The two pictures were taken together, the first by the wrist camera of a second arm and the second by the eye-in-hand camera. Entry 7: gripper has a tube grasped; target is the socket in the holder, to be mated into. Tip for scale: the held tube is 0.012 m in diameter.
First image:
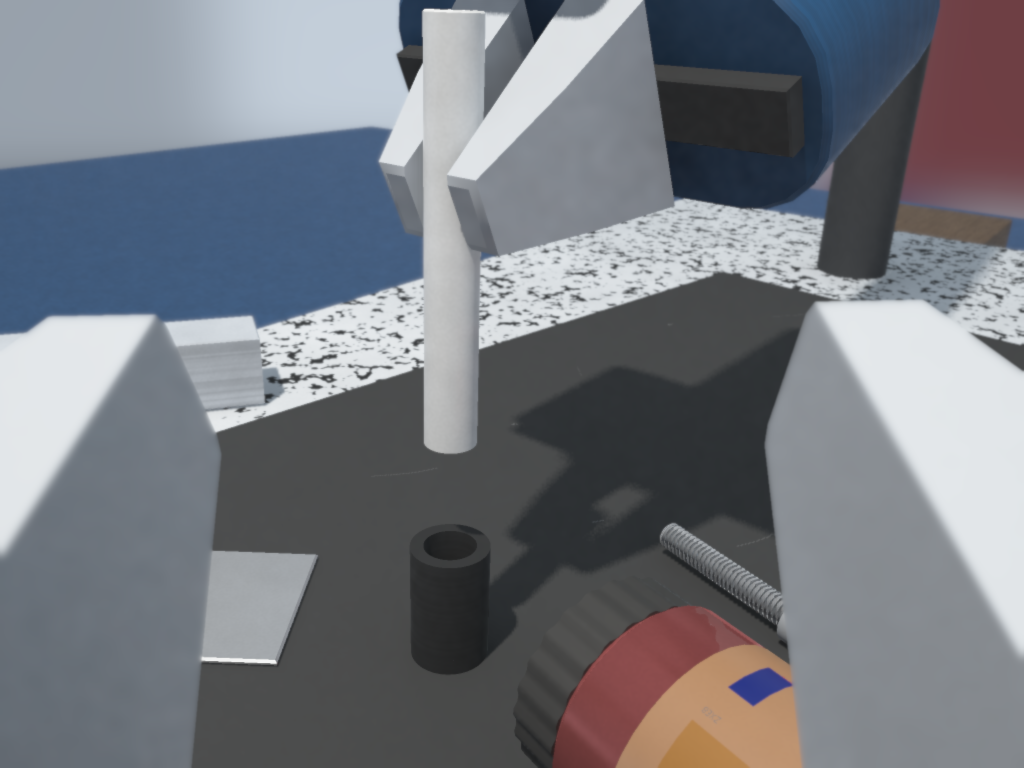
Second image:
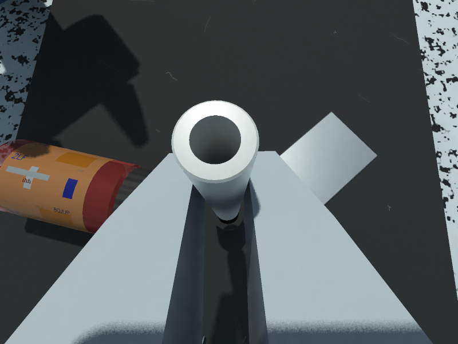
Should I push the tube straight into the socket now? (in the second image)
Yes. It's lined up and straight, so slide it straight in.
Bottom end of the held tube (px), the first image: (450, 441)
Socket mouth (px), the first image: (450, 545)
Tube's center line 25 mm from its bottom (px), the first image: (451, 338)
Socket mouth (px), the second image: (227, 212)
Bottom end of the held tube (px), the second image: (226, 207)
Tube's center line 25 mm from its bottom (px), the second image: (225, 201)
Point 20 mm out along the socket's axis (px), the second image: (227, 209)
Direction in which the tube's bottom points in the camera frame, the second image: [0.01, 0.24, 0.97]
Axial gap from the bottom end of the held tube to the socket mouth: 27.5 mm
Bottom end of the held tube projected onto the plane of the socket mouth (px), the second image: (227, 212)
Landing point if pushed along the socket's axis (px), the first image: (449, 545)
